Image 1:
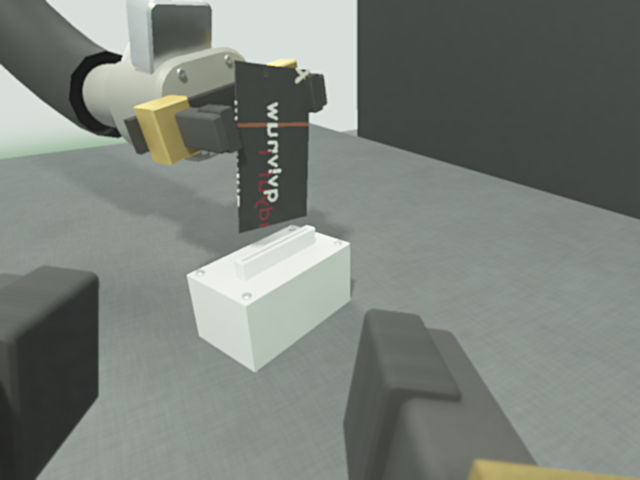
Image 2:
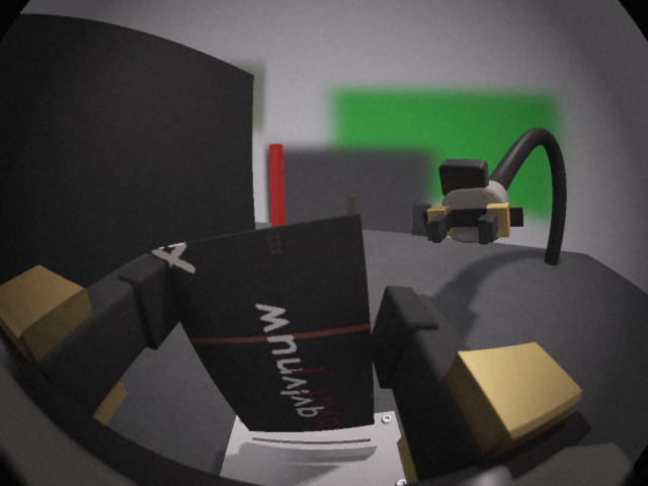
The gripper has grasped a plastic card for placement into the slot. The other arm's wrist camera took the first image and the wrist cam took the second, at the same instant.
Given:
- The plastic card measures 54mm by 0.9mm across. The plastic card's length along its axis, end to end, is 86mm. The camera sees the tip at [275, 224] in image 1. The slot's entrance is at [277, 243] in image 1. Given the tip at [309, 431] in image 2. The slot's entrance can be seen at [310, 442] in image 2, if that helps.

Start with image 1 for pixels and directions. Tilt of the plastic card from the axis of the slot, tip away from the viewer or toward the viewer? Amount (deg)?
7° toward
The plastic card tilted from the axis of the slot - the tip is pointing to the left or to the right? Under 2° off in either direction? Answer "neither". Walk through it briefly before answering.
Tip at [275, 224]
50 mm back along its center line: [275, 136]
If it were straight, that would be at [267, 138]
The difference has a component of 8.5 px to the right
At about 1.86 px/mm, that's 8.5 / 1.86 = 4.6 mm
Its rear end leans asin(4.6 / 50) = 5° that way, so its tip points to the left
Answer: left
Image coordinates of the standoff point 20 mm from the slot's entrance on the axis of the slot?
[274, 212]
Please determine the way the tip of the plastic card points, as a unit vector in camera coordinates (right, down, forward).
[-0.04, 0.95, 0.31]
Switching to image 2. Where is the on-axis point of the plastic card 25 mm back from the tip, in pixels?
[295, 401]
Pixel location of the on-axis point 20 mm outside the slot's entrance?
[308, 423]
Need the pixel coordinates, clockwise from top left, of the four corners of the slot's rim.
[253, 437], [368, 438], [369, 441], [253, 440]
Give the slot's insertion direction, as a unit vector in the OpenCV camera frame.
[0.00, 0.96, 0.28]
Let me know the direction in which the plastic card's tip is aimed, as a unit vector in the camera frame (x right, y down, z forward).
[0.15, 0.94, 0.31]
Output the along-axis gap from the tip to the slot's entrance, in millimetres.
12.6
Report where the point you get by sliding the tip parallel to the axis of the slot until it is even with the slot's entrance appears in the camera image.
[310, 442]
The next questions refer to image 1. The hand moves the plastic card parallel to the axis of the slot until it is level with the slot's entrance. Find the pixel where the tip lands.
[277, 243]
